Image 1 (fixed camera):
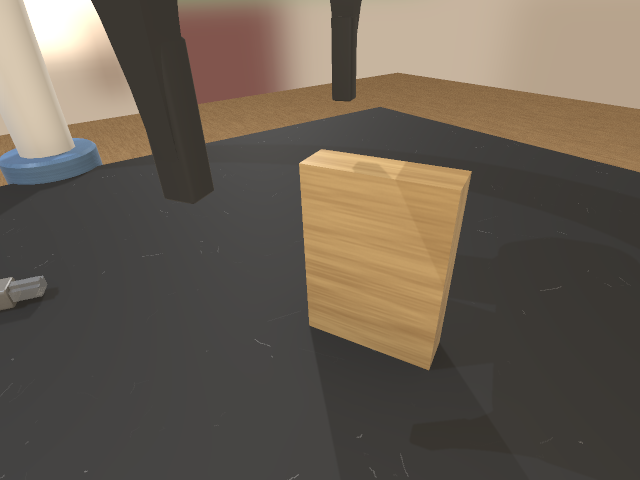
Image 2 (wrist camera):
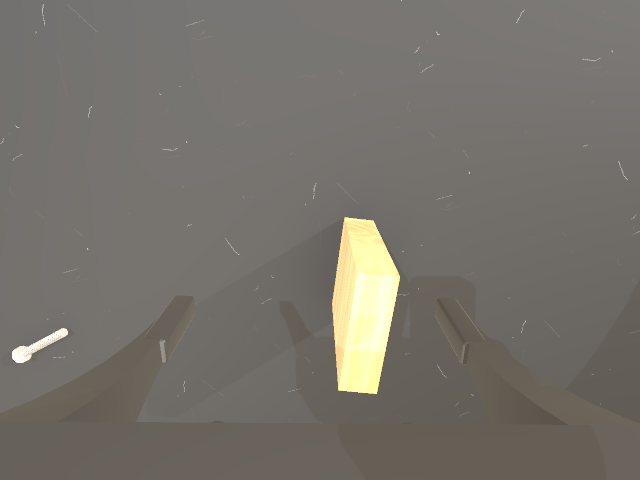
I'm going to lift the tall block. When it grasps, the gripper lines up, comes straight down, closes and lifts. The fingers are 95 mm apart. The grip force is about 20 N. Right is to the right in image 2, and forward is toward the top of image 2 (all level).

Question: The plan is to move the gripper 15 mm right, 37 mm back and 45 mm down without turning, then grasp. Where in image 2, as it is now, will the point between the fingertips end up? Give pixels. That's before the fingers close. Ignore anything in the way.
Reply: (343, 328)

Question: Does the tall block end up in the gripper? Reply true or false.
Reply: true
